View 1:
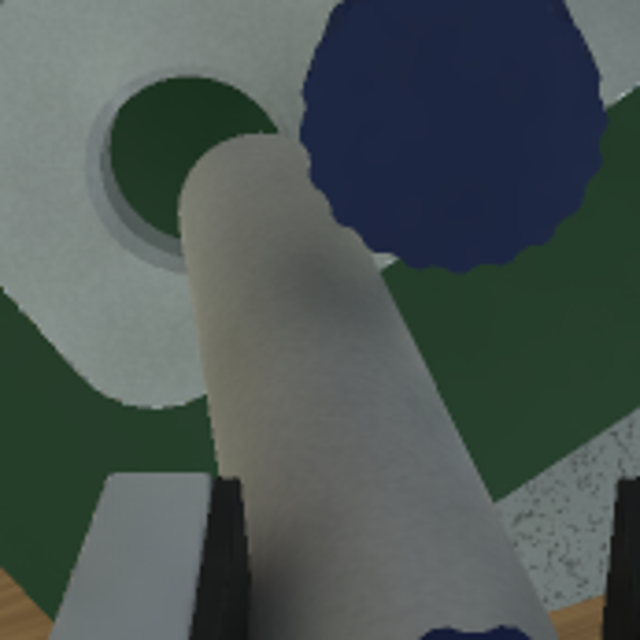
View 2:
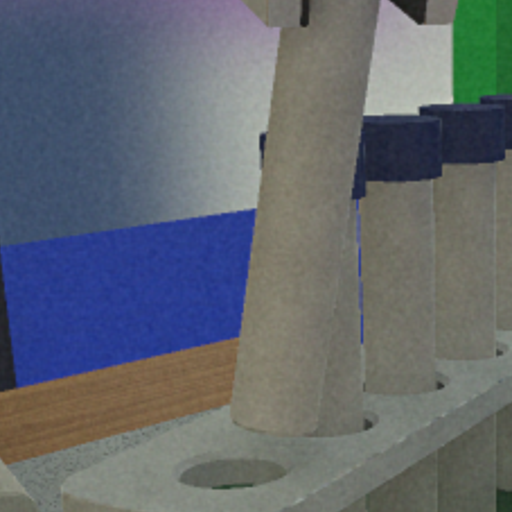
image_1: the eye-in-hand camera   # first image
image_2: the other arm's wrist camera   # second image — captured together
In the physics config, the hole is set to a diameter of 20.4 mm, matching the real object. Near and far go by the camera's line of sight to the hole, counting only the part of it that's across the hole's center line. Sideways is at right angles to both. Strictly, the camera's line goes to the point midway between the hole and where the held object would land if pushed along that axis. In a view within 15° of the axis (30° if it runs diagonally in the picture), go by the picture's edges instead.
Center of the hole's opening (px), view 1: (192, 172)
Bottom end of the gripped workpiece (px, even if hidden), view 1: (259, 209)
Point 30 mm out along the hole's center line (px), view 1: (144, 266)
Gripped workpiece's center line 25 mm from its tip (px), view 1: (286, 295)
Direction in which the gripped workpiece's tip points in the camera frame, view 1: [-0.20, -0.36, 0.91]
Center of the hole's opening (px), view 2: (232, 468)
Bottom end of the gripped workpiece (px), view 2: (272, 426)
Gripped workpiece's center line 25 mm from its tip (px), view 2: (290, 297)
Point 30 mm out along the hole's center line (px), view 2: (221, 314)
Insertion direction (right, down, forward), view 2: [0.01, 0.94, 0.34]
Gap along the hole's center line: 7.7 mm
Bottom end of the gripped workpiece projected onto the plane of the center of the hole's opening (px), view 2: (274, 464)
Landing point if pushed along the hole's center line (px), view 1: (266, 187)
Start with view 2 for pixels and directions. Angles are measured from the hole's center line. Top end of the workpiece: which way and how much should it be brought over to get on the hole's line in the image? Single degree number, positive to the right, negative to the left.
-11°
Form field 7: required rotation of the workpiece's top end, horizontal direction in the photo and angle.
Left, 11°
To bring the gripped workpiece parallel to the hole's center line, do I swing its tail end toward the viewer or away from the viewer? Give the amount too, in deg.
Toward, 3 degrees
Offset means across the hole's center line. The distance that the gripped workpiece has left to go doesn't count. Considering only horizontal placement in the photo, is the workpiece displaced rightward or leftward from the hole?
It's displaced rightward.
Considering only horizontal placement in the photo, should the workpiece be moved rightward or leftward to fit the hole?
It should be moved leftward.
